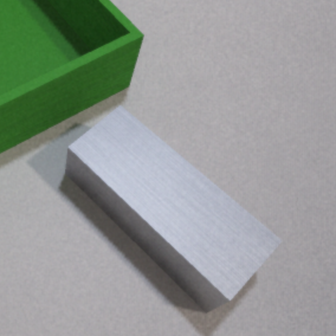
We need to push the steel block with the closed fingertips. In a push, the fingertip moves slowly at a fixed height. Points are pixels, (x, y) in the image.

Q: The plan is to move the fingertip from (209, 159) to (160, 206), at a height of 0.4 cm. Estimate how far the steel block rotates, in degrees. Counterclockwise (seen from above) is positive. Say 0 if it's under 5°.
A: 0
